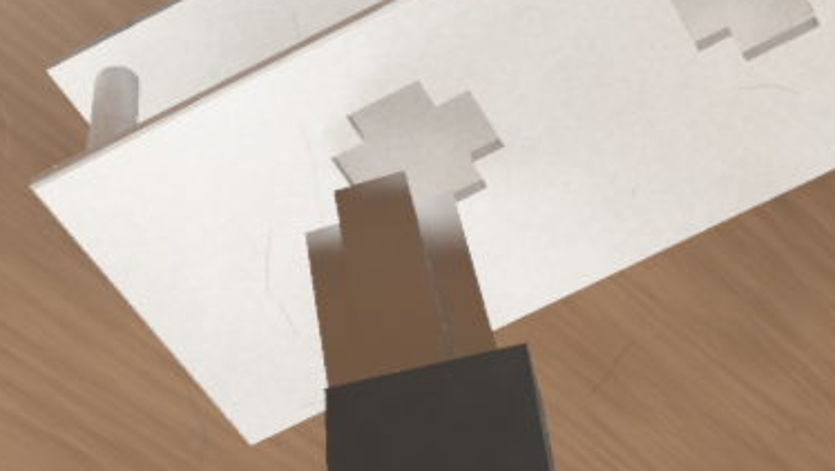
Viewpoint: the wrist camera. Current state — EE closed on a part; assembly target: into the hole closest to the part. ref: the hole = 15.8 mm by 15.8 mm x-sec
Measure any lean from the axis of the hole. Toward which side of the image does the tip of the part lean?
Left

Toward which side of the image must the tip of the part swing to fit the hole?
Right

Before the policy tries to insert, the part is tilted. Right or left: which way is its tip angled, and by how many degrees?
Left, 3 degrees

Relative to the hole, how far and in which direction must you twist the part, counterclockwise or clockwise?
Twist it 14° counterclockwise.

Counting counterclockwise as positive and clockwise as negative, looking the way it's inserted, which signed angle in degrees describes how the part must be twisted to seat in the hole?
14°

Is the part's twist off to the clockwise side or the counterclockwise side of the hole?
clockwise

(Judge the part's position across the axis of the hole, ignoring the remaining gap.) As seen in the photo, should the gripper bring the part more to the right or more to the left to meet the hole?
It should bring it more to the right.
